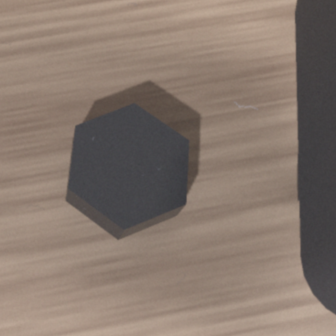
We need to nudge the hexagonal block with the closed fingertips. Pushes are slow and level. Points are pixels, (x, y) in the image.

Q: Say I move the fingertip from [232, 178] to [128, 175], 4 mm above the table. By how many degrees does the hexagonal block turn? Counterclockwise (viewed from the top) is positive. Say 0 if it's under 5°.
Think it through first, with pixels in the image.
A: In the image, it goes mostly left.
The center of mass is at [126, 171].
The push's line passes through the center of mass.
Pushing left, through the center of mass, slides it with almost no turn.
Answer: 0
